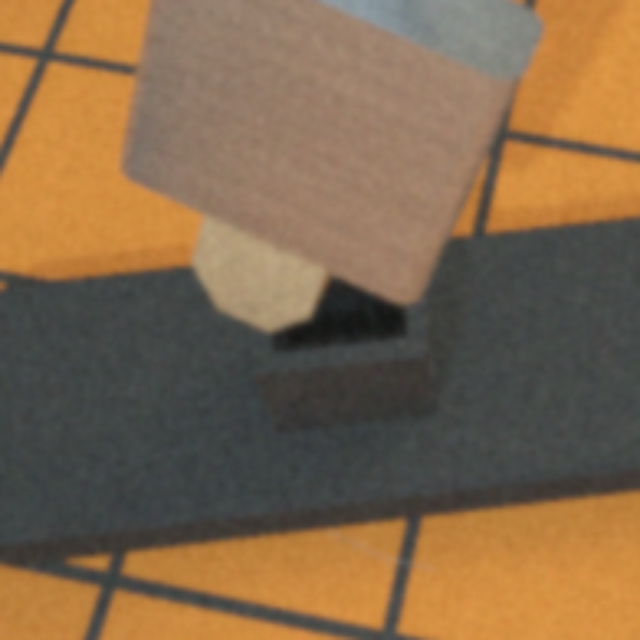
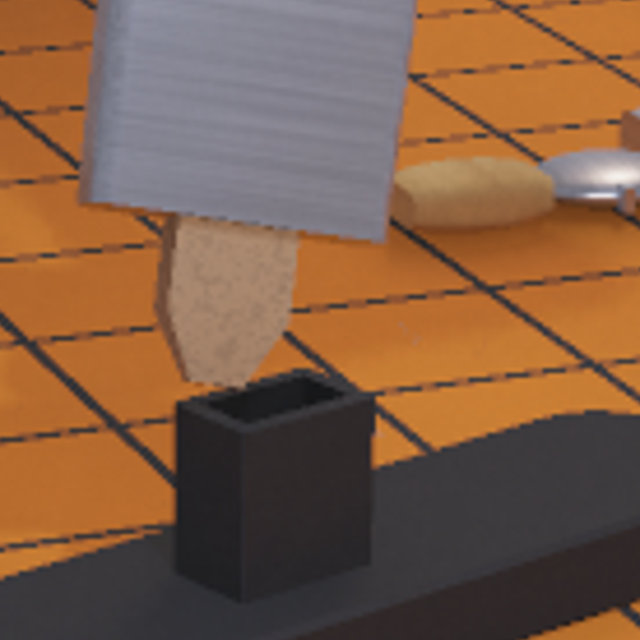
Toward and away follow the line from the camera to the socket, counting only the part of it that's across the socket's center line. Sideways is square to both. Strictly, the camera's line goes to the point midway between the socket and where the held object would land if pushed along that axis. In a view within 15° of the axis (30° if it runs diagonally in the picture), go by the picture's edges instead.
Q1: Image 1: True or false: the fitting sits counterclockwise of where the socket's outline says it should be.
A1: False.
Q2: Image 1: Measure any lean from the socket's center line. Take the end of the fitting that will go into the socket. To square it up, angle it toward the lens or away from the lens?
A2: Away from the lens
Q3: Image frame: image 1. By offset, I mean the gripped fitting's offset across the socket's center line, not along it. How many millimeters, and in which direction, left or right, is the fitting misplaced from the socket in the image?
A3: 8 mm, left
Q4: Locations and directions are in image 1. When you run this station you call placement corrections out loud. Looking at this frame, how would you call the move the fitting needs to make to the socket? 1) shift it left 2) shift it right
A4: 2
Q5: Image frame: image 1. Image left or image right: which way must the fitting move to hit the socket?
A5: Image right
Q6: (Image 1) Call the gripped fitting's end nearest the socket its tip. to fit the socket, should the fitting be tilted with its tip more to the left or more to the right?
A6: right
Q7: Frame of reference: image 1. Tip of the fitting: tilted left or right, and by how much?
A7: Left by 21.8°
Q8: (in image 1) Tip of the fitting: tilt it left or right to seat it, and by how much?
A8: Right by 21.8°
